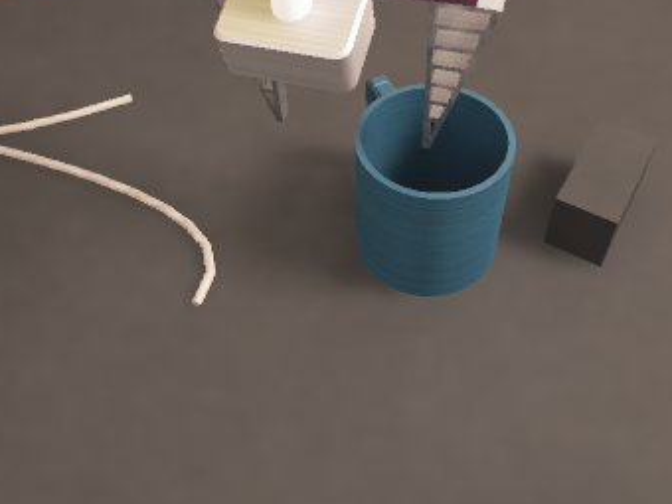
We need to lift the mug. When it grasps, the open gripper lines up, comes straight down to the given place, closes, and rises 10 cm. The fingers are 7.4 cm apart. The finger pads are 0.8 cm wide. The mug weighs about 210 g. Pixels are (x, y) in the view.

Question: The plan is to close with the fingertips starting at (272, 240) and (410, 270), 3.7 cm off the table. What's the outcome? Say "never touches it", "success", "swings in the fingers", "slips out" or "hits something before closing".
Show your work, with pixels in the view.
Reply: Way in: clear.
Between the pads: nothing. They close 0.5 cm to the side of it.
Answer: never touches it
